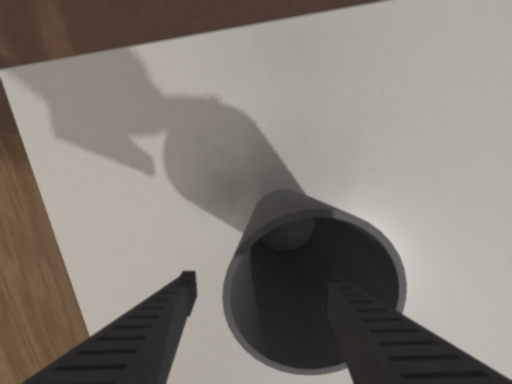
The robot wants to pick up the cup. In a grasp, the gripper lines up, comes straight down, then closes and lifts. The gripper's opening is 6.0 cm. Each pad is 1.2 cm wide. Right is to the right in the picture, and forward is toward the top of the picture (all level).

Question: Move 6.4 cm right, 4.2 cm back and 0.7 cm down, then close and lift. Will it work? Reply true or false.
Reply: false

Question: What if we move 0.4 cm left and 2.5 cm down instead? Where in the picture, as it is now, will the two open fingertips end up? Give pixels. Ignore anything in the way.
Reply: [199, 260] and [298, 257]

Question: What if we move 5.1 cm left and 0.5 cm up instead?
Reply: [89, 289] and [214, 286]

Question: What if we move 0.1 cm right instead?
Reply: [198, 283] and [317, 280]
